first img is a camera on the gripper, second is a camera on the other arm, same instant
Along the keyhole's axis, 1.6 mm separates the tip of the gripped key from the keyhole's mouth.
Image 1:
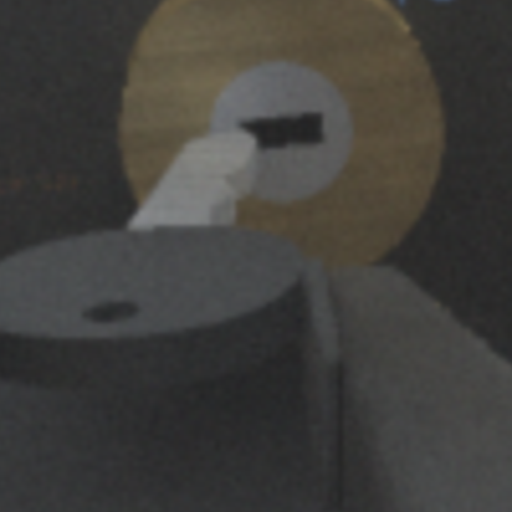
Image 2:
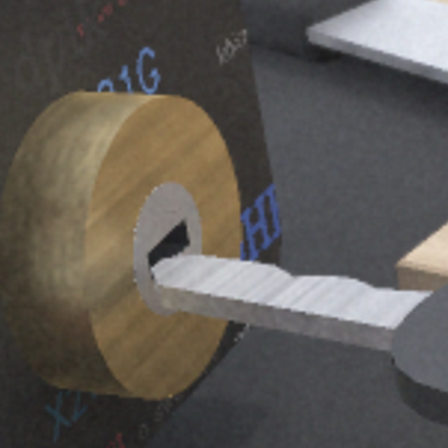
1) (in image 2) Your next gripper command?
Tilt the gripped key's back end 4° up in the image and 10° farther from the camera, pivoting on its tip. Move the gripped key 2.5 mm up in the image and 3.7 mm farther from the camera. Then push it straight in.
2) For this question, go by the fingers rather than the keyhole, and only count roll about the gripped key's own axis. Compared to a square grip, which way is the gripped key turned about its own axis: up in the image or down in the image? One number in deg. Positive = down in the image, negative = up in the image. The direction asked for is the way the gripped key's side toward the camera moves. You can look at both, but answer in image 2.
6
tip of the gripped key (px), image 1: [234, 144]
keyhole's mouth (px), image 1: [281, 132]
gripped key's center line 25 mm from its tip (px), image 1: [184, 225]
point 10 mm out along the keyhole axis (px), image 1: [286, 162]
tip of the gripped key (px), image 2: [161, 274]
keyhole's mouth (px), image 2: [168, 249]
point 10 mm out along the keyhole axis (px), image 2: [257, 256]
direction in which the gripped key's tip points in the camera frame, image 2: [-0.84, -0.18, 0.51]
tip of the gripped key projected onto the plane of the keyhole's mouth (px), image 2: [147, 273]
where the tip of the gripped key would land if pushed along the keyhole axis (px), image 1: [234, 140]
